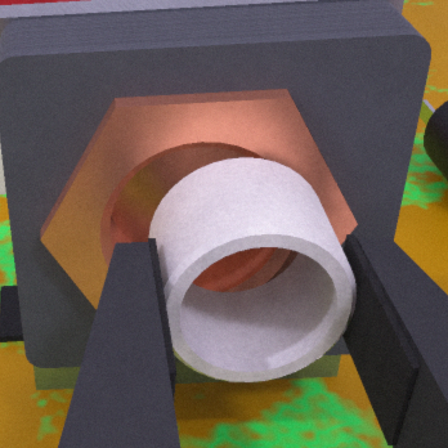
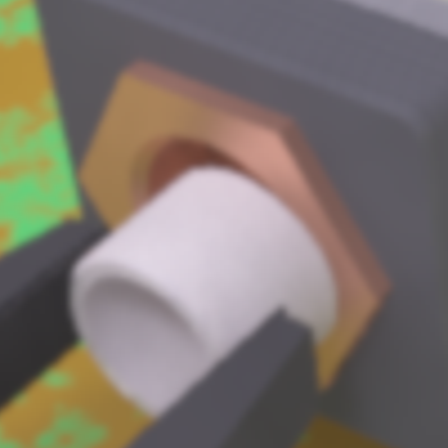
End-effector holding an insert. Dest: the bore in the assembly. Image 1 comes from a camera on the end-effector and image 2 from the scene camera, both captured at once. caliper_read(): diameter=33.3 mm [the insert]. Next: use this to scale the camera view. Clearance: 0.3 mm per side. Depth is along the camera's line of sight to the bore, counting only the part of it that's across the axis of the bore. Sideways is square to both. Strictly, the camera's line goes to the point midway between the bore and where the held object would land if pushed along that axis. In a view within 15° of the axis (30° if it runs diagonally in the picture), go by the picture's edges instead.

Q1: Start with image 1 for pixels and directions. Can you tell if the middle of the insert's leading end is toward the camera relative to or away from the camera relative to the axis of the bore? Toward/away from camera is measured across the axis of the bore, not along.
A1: away
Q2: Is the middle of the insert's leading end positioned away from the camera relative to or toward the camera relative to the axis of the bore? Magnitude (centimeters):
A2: away, 0.23 cm
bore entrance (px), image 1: (198, 232)
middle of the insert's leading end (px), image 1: (235, 236)
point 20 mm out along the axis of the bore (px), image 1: (212, 293)
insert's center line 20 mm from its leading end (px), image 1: (253, 298)
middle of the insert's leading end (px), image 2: (252, 259)
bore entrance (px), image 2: (222, 237)
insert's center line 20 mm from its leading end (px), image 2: (168, 332)
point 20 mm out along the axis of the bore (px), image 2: (139, 309)
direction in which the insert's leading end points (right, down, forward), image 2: [0.56, -0.57, 0.60]
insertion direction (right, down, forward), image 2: [0.56, -0.57, 0.60]
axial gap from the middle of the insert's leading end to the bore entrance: 0.13 cm
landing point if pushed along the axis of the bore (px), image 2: (257, 254)
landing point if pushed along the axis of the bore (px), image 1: (234, 232)
